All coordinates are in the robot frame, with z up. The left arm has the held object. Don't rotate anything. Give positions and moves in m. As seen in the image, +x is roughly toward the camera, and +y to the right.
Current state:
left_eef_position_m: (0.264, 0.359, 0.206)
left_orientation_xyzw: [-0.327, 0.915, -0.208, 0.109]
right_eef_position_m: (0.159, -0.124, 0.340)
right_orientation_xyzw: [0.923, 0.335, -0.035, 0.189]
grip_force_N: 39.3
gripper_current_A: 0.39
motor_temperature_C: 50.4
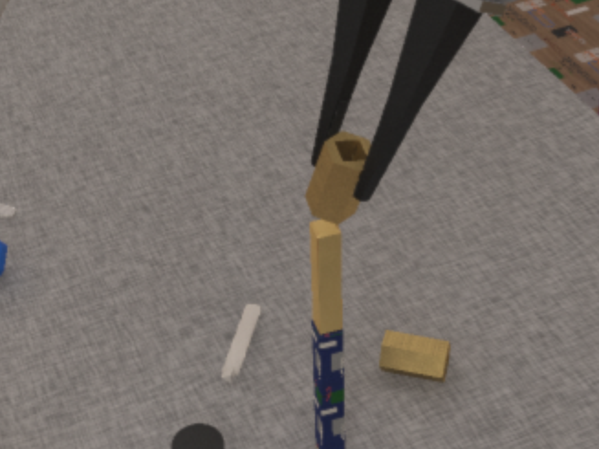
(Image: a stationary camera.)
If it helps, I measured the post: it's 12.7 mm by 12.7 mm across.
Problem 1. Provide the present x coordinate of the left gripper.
0.264 m

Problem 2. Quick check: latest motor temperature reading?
50.4 C
